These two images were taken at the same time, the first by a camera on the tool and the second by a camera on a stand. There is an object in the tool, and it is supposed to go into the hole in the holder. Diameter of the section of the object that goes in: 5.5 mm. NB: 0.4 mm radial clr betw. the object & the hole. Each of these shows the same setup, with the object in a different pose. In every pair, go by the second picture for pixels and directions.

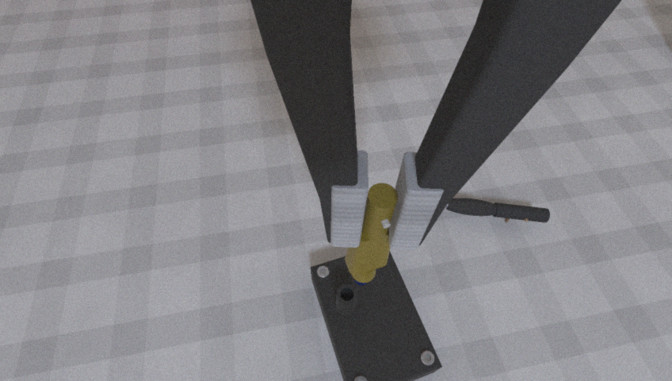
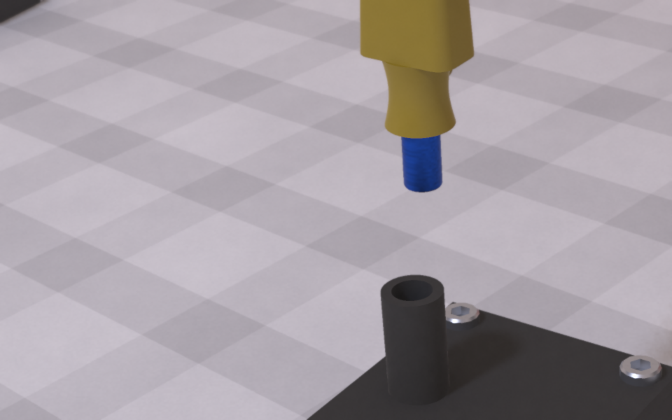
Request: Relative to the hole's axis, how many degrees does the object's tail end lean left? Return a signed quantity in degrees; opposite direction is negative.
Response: -1
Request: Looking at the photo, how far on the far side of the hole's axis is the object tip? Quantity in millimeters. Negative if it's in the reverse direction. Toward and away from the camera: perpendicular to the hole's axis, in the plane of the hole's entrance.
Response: -4.3
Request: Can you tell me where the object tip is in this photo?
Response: (423, 183)

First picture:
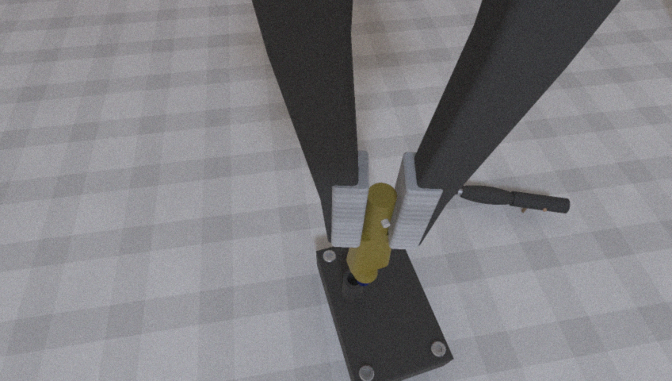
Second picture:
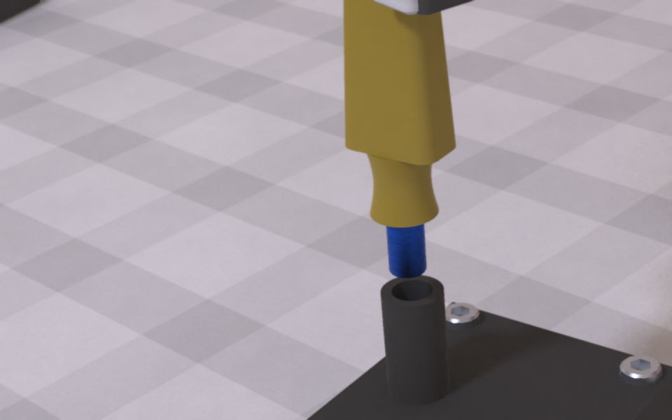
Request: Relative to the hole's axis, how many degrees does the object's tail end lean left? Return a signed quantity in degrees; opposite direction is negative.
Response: 0
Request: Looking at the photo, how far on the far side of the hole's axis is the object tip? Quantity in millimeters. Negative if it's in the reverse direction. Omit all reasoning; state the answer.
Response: -4.4
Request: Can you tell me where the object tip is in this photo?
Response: (407, 269)

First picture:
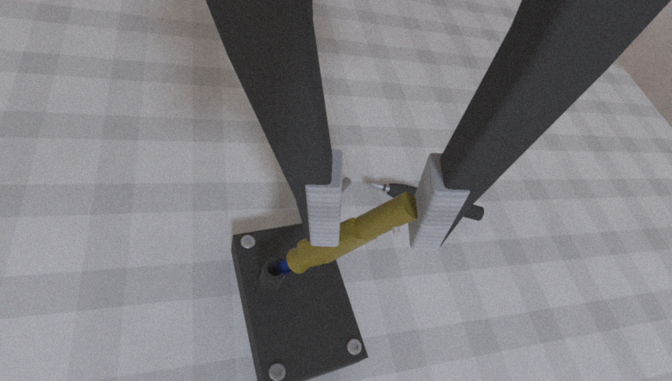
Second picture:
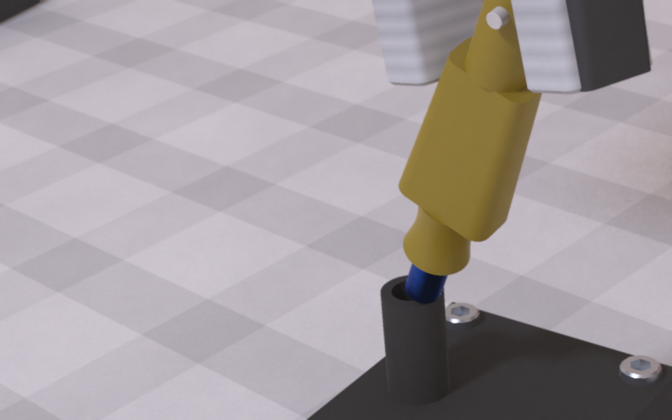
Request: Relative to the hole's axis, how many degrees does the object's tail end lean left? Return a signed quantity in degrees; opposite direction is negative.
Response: -14
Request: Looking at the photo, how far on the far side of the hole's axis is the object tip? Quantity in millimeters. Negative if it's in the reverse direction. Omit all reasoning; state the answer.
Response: -2.3
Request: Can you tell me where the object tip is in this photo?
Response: (423, 289)
